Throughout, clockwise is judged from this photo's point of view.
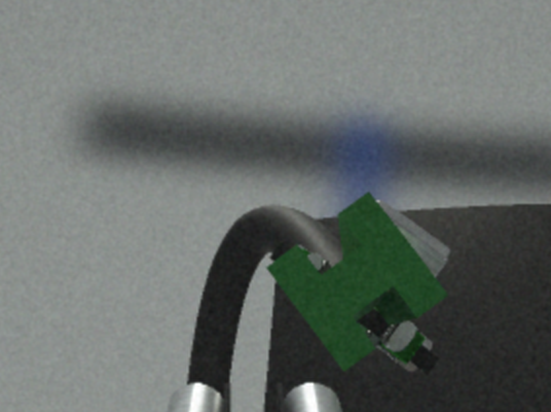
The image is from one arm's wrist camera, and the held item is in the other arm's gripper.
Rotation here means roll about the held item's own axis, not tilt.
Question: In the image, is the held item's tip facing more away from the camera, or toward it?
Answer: Toward
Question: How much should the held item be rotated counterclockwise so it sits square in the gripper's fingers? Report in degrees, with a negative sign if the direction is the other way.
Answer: 17
